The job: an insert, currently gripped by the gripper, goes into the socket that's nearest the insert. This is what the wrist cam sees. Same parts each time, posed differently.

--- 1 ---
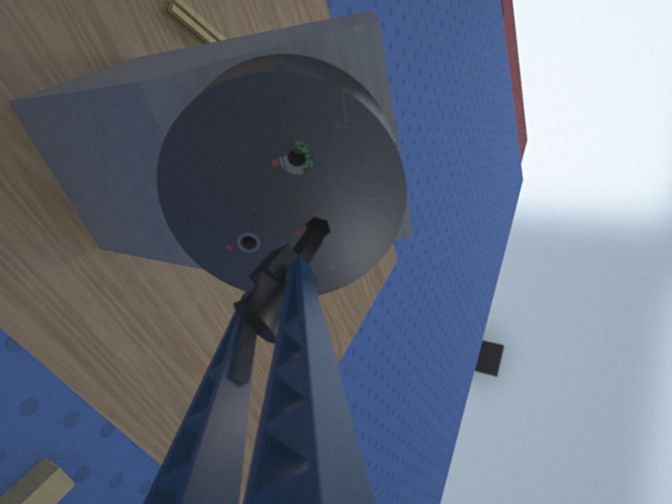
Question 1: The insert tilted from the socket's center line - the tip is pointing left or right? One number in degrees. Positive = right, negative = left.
21

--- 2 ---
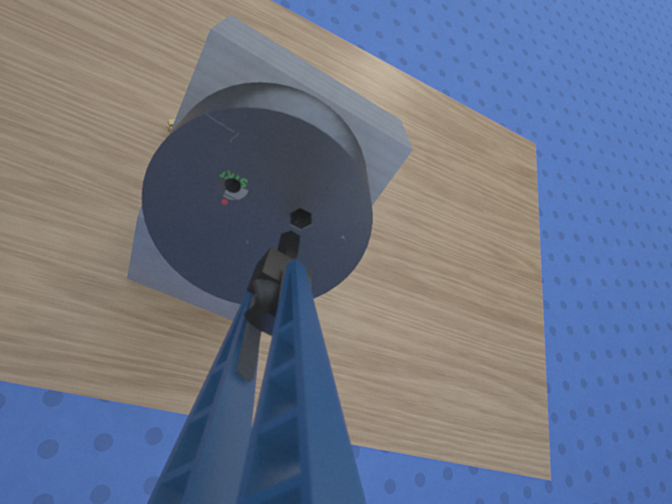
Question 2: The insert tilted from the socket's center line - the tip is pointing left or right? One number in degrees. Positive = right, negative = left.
3

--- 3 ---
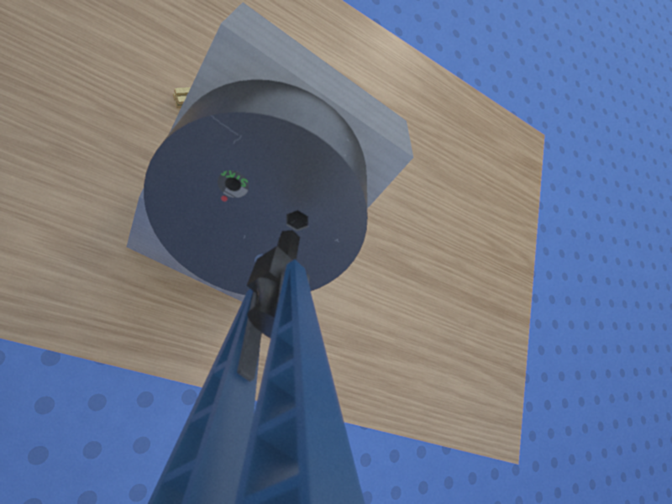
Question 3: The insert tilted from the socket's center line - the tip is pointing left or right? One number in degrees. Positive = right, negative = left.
0

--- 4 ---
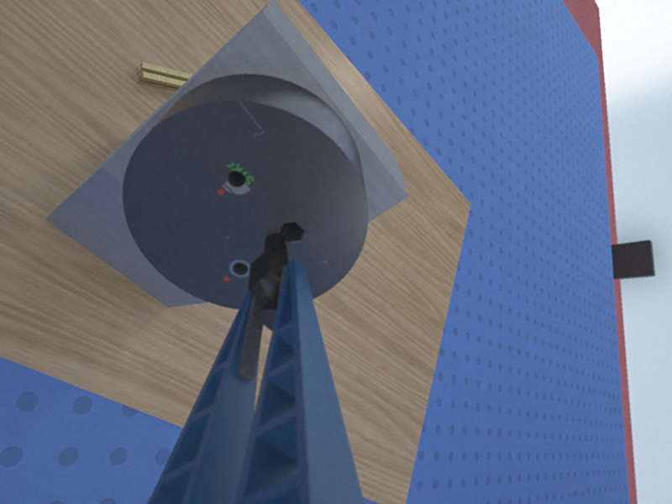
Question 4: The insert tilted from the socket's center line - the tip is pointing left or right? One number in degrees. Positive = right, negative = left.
-9

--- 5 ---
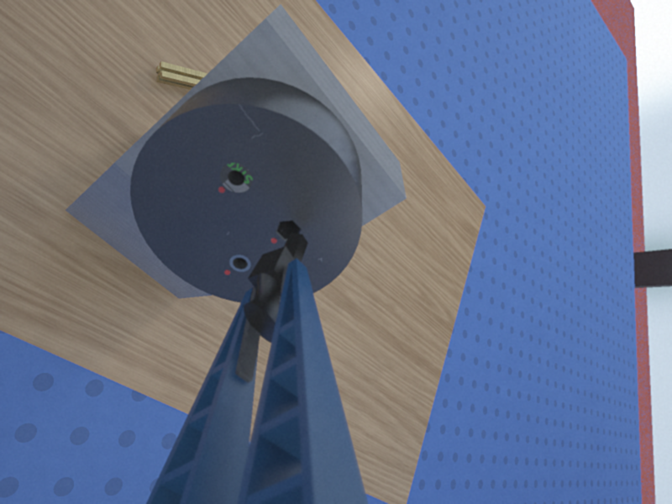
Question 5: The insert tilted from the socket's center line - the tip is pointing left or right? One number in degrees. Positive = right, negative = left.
7

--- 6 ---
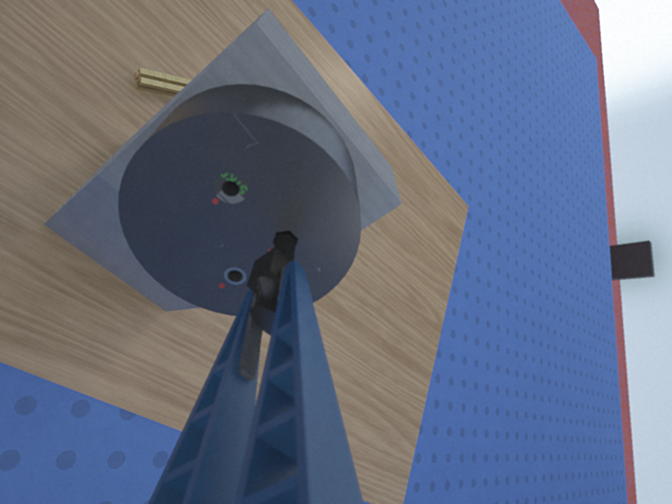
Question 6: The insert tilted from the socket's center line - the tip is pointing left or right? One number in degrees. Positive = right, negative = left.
0
